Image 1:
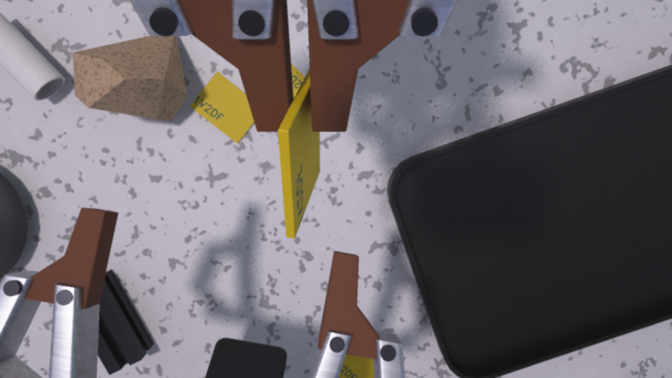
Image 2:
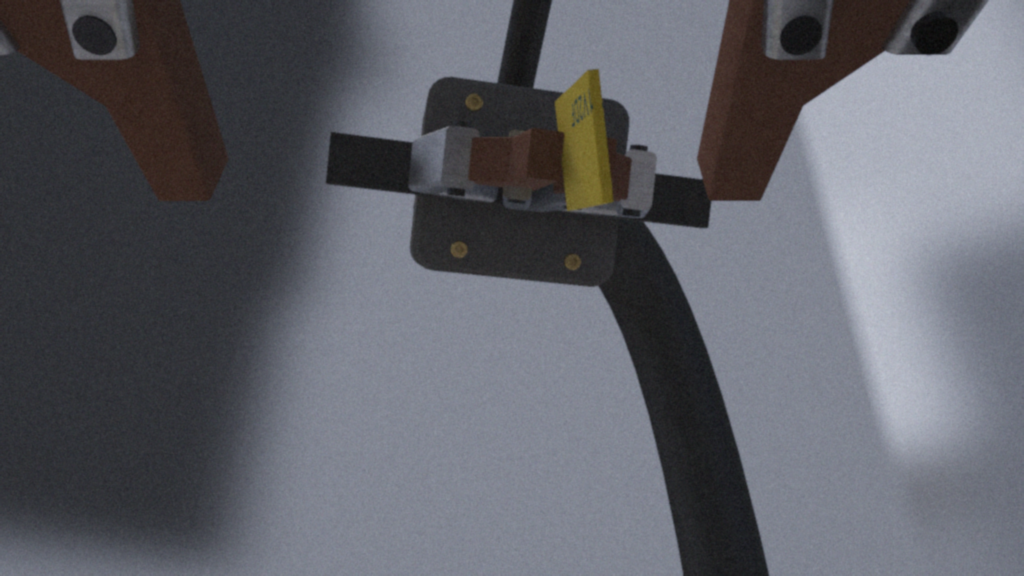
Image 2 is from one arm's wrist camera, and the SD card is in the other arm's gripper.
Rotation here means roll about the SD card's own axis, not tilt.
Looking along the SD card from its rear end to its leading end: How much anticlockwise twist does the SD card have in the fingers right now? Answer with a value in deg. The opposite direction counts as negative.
-13
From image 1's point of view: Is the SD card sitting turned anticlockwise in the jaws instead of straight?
No
